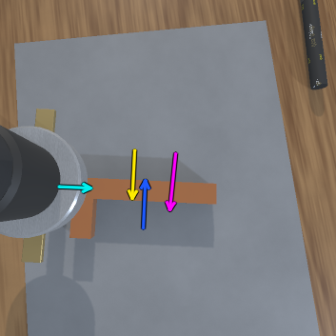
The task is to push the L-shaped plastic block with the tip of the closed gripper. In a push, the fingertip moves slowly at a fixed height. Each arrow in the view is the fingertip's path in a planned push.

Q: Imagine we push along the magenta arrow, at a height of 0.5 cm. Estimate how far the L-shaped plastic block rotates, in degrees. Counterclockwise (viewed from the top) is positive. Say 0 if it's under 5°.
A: -29
